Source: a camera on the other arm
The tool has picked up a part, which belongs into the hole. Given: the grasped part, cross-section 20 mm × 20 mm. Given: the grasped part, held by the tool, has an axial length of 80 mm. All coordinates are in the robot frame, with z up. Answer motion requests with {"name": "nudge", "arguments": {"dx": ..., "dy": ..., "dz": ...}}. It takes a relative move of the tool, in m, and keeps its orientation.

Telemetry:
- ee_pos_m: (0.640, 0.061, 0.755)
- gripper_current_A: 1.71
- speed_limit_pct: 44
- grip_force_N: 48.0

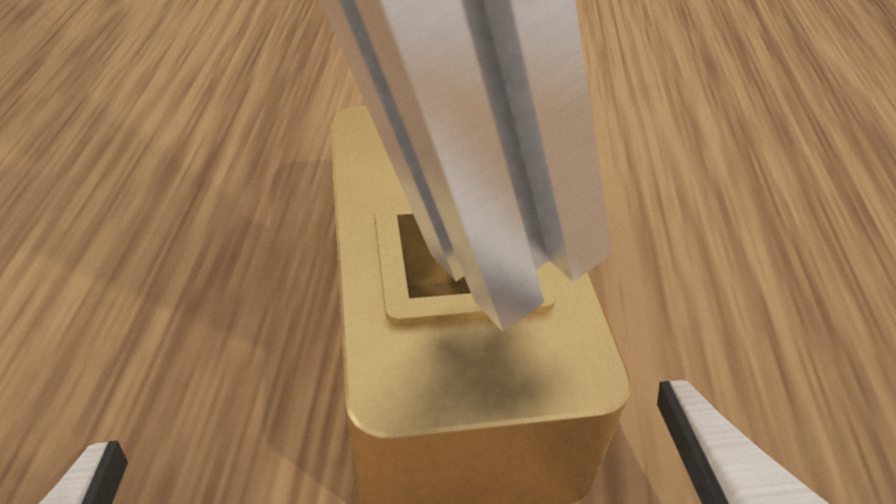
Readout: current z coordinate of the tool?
0.755

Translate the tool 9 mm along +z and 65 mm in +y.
{"name": "nudge", "arguments": {"dx": 0.000, "dy": 0.065, "dz": 0.009}}

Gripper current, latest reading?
1.71 A

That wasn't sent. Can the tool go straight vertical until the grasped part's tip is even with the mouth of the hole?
{"name": "nudge", "arguments": {"dx": 0.000, "dy": 0.000, "dz": -0.013}}
